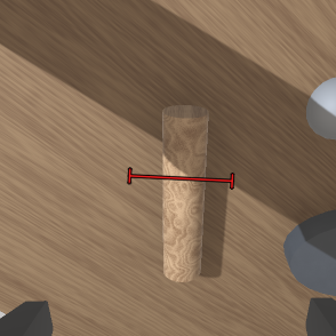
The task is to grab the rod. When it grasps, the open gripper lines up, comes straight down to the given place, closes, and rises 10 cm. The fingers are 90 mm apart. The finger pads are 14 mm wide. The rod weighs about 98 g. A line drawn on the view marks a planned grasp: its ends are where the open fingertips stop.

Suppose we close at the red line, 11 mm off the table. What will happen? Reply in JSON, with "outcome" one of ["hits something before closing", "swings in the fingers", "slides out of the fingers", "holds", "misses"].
{"outcome": "holds"}
